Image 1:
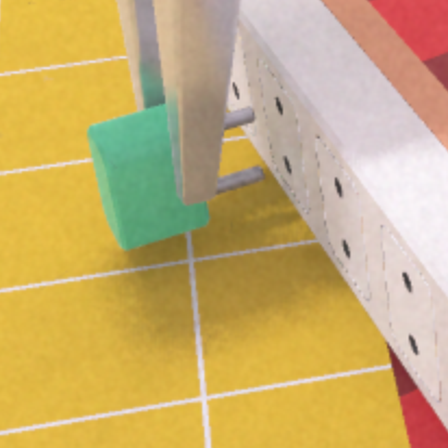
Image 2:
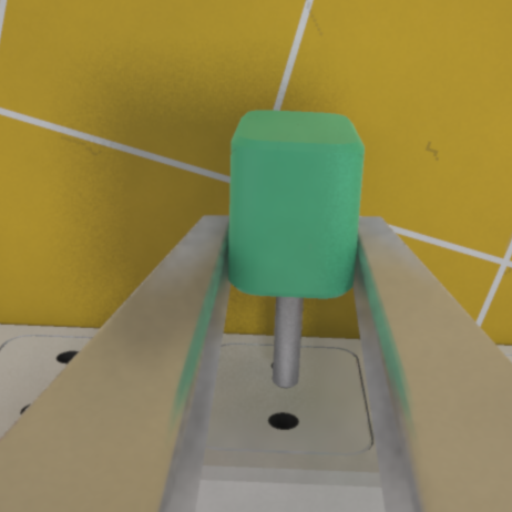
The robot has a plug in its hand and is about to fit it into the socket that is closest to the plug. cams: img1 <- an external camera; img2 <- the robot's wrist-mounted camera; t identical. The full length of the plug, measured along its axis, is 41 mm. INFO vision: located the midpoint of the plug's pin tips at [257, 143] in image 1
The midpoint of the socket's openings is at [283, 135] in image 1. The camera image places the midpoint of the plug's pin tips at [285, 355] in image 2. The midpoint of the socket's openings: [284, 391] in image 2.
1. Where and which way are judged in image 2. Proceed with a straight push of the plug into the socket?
Yes. It's lined up and straight, so slide it straight in.
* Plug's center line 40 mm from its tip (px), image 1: [109, 188]
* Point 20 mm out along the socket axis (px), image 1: [211, 157]
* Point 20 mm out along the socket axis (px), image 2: [288, 290]
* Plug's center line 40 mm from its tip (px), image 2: [297, 133]
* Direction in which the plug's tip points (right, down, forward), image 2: [-0.05, 0.95, 0.31]
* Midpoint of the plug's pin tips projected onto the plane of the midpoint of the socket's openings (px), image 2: [284, 391]
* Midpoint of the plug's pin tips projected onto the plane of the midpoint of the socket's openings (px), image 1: [283, 135]
